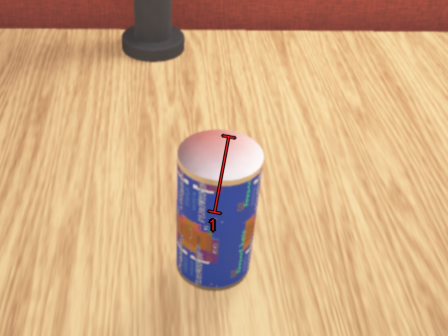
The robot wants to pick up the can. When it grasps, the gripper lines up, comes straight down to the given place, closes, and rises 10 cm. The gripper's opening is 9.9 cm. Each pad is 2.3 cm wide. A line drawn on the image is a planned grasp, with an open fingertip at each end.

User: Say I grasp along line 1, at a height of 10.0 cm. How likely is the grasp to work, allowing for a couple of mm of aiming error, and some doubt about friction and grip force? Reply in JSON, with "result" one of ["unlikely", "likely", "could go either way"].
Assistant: {"result": "likely"}
